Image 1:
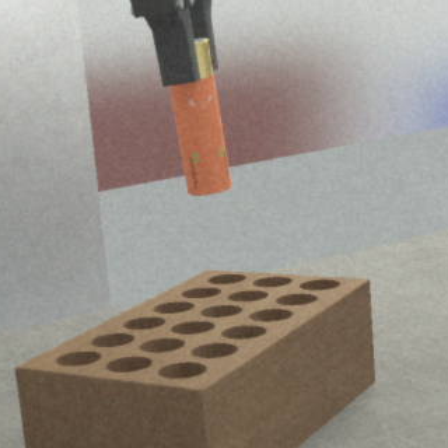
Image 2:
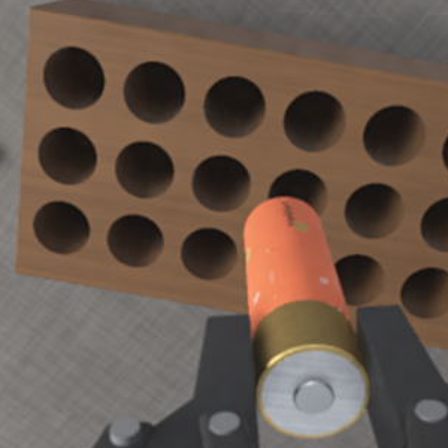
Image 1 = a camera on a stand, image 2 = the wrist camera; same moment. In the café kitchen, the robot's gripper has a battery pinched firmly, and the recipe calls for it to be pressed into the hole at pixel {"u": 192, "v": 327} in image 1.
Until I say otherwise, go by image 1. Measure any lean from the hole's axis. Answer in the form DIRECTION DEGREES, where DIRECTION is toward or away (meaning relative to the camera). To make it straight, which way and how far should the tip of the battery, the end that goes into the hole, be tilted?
toward 2

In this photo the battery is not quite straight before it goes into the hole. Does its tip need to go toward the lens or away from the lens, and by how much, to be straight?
Toward the lens, 2°

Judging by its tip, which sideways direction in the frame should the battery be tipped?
Left

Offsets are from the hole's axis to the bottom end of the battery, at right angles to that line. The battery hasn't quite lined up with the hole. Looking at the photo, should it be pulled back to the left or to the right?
It should be pulled back to the left.

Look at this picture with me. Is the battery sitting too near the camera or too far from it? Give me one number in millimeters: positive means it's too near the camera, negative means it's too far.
-1.6 mm

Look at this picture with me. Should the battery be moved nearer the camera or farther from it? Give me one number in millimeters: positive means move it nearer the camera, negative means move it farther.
+1.6 mm

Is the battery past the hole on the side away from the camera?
Yes
